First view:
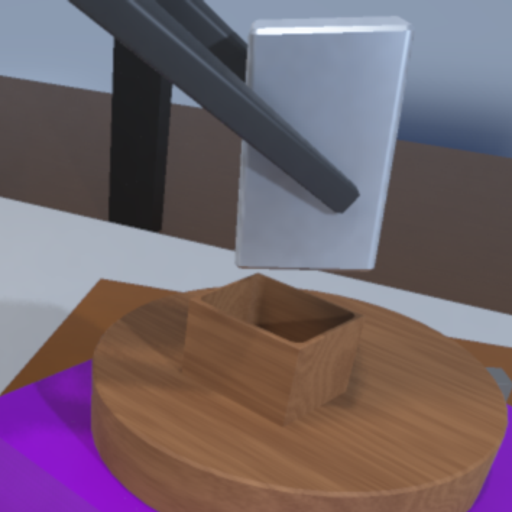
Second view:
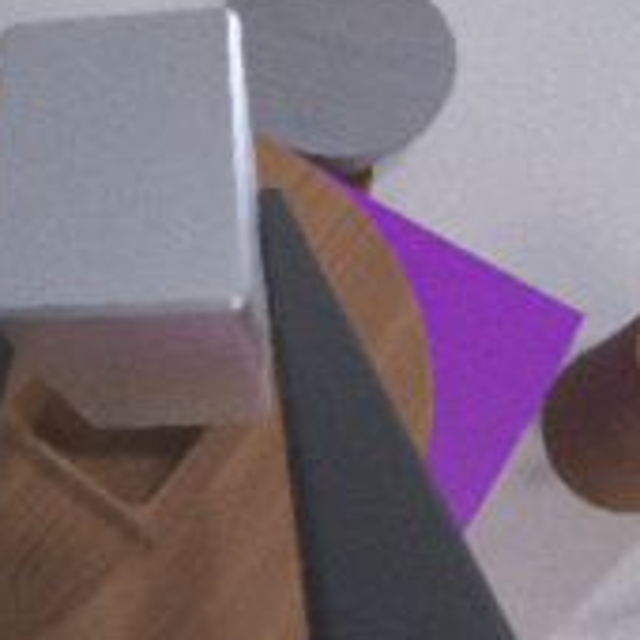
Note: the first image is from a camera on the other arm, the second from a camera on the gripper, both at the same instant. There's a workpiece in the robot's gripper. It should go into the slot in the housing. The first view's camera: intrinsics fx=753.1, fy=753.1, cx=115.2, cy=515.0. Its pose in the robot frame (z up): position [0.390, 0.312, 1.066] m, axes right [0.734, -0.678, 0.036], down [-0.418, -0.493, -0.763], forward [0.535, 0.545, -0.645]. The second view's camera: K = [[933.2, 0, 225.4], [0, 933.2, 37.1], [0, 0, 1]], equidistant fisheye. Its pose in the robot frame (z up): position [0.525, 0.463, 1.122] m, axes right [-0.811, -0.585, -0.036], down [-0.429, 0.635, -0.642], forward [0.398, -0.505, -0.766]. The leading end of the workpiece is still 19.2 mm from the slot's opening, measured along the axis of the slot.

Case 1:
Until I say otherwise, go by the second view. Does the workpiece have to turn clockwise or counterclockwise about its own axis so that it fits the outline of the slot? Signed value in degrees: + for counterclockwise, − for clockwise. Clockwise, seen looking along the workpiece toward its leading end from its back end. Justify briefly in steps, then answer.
Across its leading end, its midline runs from (94, 316) to (259, 308)
Matched to the slot, that would run from (112, 269) to (244, 358)
So it's rolled about 38° counterclockwise
=> -38

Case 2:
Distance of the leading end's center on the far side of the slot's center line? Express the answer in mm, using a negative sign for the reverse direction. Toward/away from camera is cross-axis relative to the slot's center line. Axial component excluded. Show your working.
The second view: leading end at (176, 313), slot at (138, 377)
The first view: leading end at (301, 254), slot at (276, 306)
Let g be the gap along the axis, d the offset away from the second view's camera, and s the offset to the right in the second view
s ≈ 8.7 mm
In the second view it looks 7.3 mm out along the axis: 0.35 g + 0.93 d - 0.07 s = 7.3
In the first view it looks 14.4 mm out along the axis: 0.92 g + 0.13 d - 0.38 s = 14.4
Solving: g = 19.1 mm, d = 1.3 mm
=> +1.3

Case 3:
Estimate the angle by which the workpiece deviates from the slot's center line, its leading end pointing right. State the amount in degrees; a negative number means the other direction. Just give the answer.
+4

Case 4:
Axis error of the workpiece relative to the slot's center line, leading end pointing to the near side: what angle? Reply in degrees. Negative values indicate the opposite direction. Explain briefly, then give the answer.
If it were straight, the workpiece would be seen about 24° from end-on
It's seen about 20° from end-on
Its back end leans 24 - 20 = 4° to the near side, so its leading end points to the far side
=> -4
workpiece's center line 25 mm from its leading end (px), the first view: (313, 154)
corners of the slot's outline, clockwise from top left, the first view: (196, 298), (258, 274), (359, 315), (298, 345)
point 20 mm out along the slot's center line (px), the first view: (289, 239)
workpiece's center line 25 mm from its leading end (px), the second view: (151, 252)
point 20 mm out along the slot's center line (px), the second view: (122, 333)
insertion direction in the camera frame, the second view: [0.04, 0.64, 0.77]
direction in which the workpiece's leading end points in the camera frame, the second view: [0.08, 0.58, 0.81]
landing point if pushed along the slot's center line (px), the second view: (185, 356)
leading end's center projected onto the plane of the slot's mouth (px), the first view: (288, 319)

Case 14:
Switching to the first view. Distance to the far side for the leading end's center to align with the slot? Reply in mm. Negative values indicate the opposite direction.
+7.7

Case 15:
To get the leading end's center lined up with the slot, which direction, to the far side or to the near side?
far side
